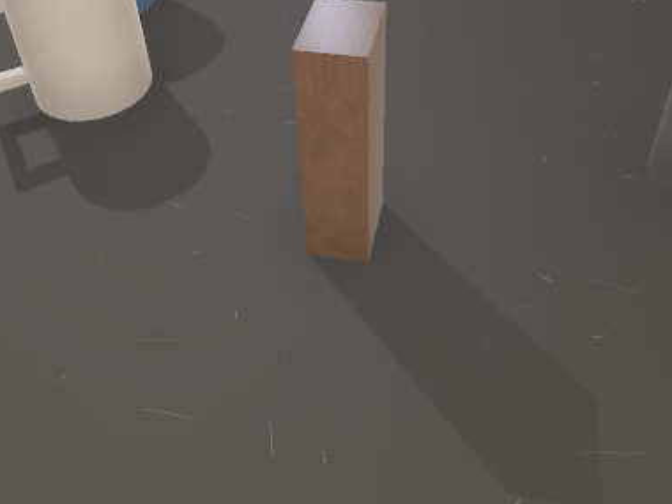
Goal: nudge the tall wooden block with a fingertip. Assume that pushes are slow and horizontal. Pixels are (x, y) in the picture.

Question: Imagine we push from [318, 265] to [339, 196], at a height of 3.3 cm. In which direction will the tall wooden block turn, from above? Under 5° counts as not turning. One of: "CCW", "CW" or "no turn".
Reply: no turn

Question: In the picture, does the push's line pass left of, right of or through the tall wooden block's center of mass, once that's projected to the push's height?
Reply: Through it

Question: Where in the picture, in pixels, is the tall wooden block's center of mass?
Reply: [343, 137]
